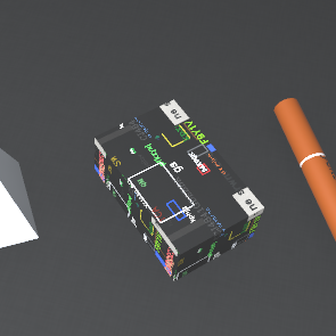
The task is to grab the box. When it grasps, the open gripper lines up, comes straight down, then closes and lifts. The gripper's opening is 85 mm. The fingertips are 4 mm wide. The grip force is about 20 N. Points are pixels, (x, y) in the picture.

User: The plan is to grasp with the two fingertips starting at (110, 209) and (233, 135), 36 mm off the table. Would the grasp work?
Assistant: No.
